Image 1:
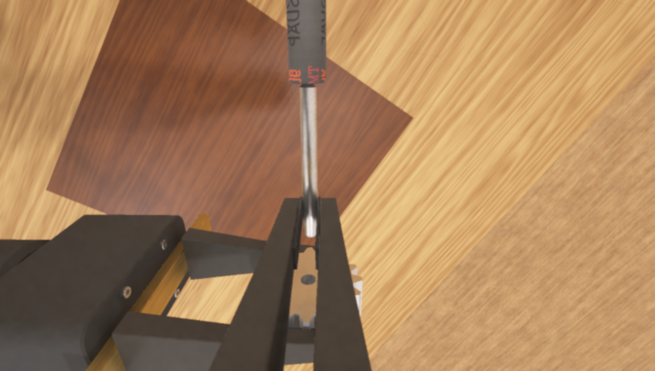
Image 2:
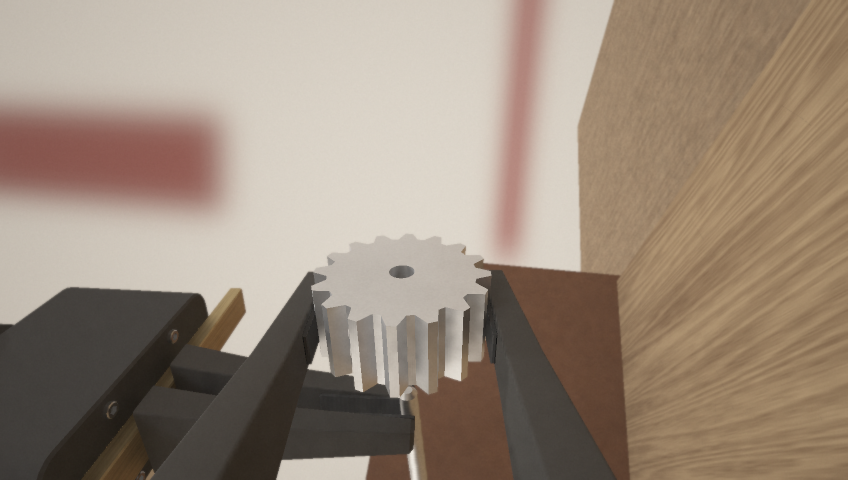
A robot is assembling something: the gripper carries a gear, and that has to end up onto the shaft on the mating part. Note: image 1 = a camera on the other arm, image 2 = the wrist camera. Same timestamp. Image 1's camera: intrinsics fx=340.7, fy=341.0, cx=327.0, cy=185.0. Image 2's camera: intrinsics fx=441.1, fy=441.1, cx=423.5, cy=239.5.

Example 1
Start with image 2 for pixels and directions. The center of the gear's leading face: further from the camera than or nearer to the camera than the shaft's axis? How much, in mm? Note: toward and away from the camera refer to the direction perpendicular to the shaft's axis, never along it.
1.9 mm nearer
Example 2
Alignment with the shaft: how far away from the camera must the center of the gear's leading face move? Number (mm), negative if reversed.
1.9
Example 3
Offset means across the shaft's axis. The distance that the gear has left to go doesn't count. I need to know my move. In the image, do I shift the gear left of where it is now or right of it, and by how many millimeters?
Left of it, 1.3 mm
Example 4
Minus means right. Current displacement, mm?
-1.3 mm
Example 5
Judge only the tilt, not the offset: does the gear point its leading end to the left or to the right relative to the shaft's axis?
Left
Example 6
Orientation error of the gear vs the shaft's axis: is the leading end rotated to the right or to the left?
Left
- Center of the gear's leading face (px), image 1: (308, 279)
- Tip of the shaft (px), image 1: (310, 235)
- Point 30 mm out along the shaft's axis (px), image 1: (311, 292)
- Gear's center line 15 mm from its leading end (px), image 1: (309, 303)
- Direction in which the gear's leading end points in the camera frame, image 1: [-0.01, -0.90, -0.43]
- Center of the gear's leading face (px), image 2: (404, 335)
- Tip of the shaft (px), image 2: (407, 389)
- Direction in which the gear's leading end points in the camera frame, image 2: [0.01, 0.90, 0.44]
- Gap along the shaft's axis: 24.2 mm
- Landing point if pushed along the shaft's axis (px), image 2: (411, 393)
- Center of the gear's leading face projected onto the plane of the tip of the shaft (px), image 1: (307, 233)
